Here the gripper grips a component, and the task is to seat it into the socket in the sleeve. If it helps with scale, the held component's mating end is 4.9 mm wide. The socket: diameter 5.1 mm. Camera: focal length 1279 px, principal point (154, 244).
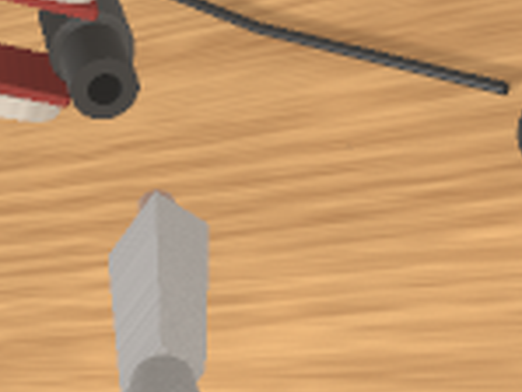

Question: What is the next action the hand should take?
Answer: Swing the component's rear end 7° to the right and 15° further from the camera, pivoting on its tip. Shift the component 1.6 mm to the left. Then push it straight in.
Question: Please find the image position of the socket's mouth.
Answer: (104, 89)
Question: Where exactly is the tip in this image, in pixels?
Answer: (157, 206)
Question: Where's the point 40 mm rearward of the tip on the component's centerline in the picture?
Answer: (162, 373)
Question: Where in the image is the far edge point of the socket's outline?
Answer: (109, 104)
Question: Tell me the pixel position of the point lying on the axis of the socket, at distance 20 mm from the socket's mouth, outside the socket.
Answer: (130, 166)
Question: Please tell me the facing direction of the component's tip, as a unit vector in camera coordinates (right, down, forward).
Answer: [-0.01, -0.43, 0.90]
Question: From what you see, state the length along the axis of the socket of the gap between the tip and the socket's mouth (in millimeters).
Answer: 30.4 mm
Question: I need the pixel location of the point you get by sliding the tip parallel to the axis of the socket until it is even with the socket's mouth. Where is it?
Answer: (115, 84)
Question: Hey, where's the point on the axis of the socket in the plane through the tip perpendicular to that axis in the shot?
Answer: (145, 212)
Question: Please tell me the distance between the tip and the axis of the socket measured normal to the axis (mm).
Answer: 1.6 mm
